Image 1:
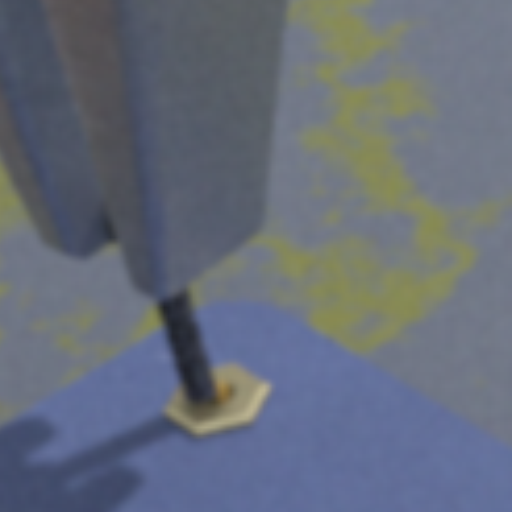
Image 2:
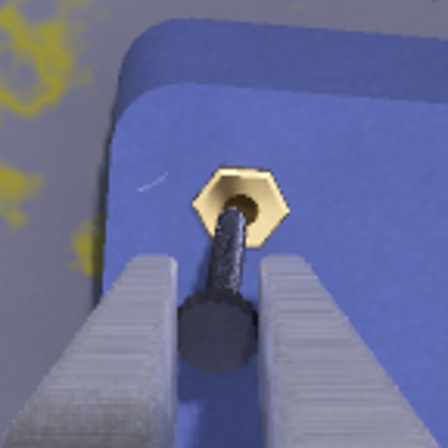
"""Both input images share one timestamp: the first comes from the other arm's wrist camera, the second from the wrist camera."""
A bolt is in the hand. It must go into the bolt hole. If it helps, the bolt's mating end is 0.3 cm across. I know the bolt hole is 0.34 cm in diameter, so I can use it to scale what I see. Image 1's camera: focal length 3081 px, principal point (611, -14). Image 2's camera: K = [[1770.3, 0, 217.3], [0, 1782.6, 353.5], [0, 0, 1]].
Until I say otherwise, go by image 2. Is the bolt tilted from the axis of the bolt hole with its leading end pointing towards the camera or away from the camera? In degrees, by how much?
Towards, 1 deg
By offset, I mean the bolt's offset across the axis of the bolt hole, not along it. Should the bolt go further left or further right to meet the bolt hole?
right
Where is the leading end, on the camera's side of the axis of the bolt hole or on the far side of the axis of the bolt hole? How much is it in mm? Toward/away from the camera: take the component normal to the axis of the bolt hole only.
Far side, 0.9 mm
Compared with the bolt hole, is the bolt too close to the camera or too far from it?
Too far
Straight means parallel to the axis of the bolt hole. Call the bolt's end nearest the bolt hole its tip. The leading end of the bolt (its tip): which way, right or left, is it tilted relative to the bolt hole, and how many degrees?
Right, 5°
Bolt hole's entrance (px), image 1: (215, 394)
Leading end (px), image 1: (200, 394)
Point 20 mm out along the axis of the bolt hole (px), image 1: (174, 200)
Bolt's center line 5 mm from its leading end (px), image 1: (186, 346)
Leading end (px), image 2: (232, 221)
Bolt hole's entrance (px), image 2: (240, 210)
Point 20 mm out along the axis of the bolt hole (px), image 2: (243, 326)
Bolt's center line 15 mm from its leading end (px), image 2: (219, 308)
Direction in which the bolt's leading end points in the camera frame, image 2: [0.08, -0.55, 0.83]
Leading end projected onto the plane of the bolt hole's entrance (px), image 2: (232, 219)
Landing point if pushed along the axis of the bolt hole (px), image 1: (201, 396)
